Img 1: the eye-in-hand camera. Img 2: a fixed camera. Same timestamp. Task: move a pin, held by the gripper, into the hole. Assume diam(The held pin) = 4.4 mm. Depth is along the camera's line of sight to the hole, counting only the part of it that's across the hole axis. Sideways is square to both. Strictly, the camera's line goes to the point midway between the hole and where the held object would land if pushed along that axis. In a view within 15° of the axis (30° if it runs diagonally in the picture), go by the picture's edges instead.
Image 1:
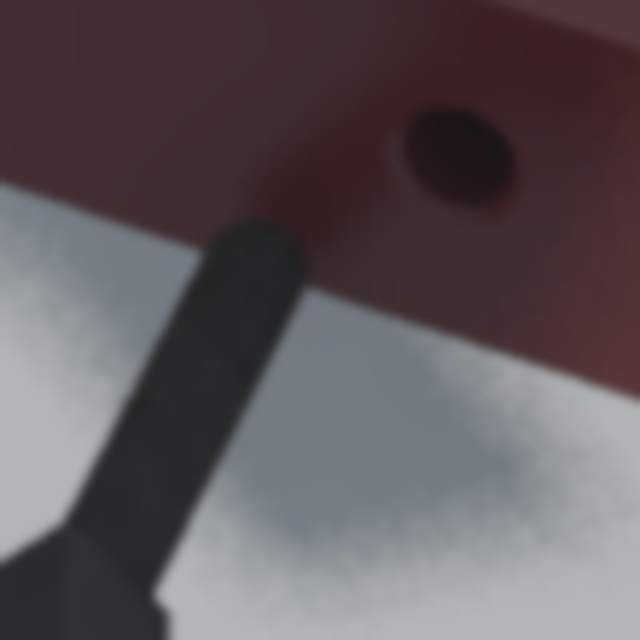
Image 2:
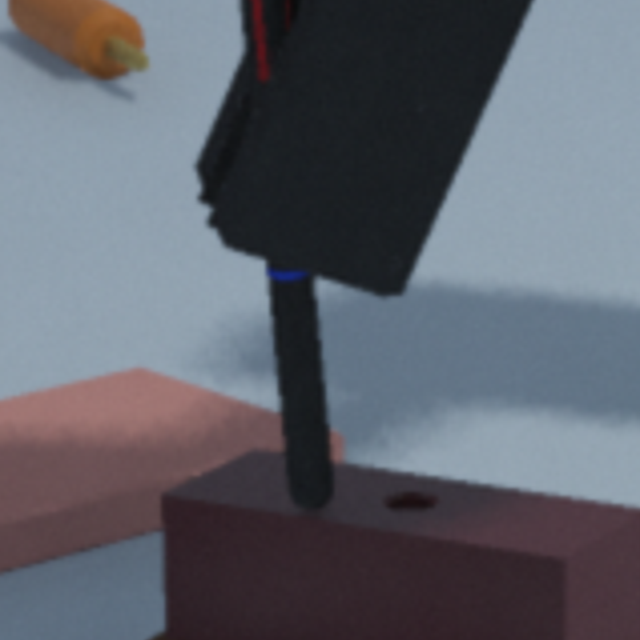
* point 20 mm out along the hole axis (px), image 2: (406, 293)
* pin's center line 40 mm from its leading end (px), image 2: (274, 113)
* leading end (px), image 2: (313, 507)

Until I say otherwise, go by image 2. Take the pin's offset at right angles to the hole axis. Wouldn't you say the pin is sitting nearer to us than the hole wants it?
Yes

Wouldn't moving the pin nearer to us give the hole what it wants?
No
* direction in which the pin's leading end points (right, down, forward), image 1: [0.33, -0.68, 0.65]
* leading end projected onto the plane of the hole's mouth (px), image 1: (275, 232)

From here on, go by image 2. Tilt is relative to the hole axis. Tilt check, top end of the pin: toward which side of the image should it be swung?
Right

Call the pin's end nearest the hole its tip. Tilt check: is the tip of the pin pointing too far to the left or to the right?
right
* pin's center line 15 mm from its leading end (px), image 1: (129, 517)
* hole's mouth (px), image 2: (410, 501)
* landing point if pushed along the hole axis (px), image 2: (313, 509)
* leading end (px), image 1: (273, 235)
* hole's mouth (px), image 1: (453, 164)
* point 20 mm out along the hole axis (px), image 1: (250, 470)

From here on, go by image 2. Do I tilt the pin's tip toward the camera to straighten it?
Yes.

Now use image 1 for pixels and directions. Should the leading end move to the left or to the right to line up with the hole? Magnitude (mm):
right, 4.2 mm

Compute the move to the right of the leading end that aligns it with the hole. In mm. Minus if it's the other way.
+4.2
